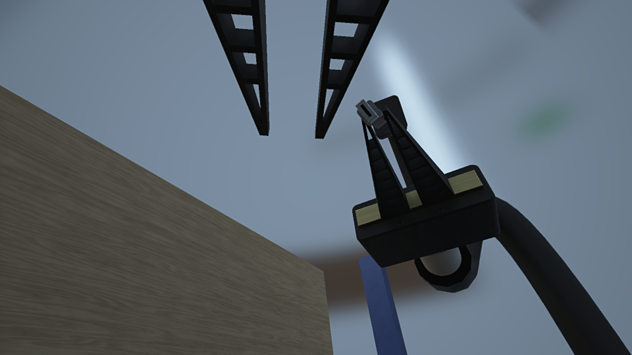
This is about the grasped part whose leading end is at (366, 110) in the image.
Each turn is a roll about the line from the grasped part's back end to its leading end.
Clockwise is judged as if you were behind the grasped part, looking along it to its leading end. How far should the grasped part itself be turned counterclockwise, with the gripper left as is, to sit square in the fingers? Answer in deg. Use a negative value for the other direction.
17
